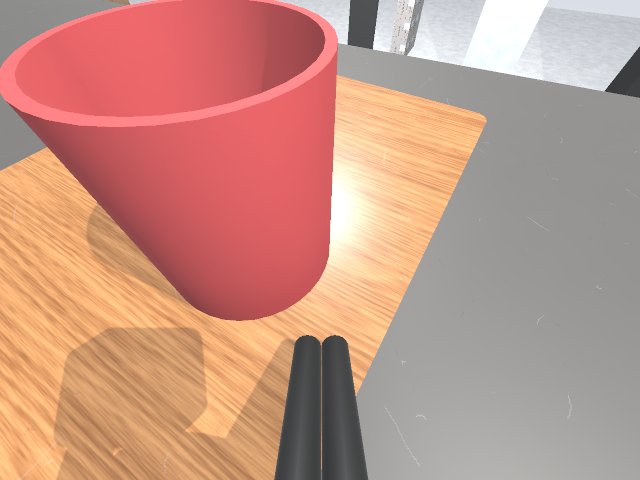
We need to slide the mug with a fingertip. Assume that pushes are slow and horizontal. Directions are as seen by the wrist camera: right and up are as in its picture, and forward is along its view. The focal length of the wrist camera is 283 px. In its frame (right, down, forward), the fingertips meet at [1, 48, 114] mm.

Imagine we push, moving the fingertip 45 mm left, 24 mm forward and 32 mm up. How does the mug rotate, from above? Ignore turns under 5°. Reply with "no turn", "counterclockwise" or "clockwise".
clockwise

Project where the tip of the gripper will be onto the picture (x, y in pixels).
[228, 271]
